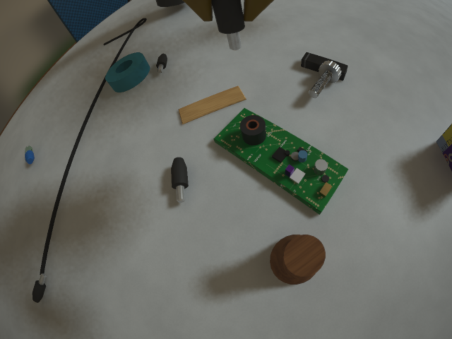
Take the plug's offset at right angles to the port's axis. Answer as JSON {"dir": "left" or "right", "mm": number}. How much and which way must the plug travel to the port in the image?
{"dir": "right", "mm": 1.3}
